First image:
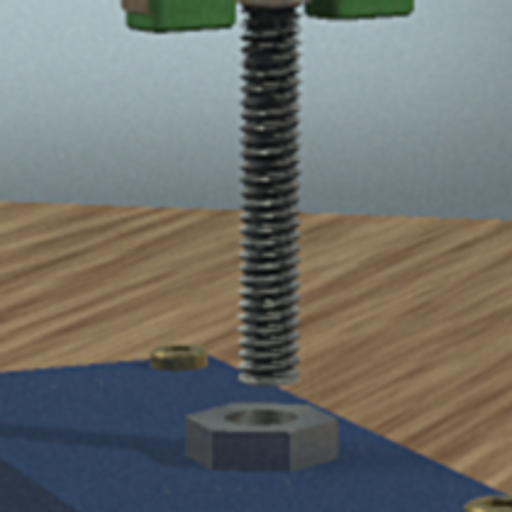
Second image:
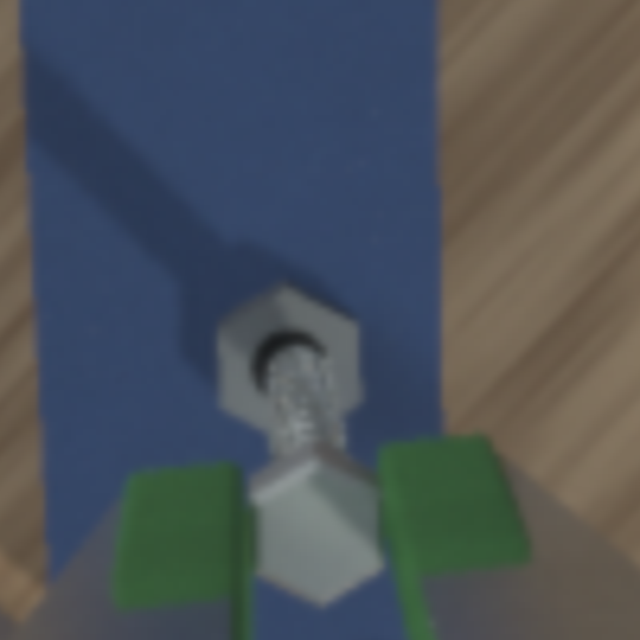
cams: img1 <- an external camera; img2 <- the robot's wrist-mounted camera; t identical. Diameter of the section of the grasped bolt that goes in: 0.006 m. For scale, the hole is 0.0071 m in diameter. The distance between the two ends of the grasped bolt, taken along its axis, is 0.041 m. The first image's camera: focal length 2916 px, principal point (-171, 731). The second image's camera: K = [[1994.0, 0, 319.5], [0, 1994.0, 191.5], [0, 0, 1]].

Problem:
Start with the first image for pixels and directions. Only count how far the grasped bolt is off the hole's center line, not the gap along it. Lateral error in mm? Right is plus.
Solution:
0.7 mm
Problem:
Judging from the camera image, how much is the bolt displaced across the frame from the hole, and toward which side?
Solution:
0.7 mm toward the right
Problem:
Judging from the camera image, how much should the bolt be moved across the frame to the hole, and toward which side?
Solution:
0.7 mm toward the left
